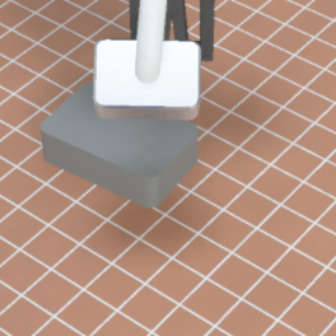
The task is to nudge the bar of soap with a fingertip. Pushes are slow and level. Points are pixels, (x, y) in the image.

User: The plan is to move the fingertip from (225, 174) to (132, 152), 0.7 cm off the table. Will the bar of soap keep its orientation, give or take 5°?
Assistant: Yes
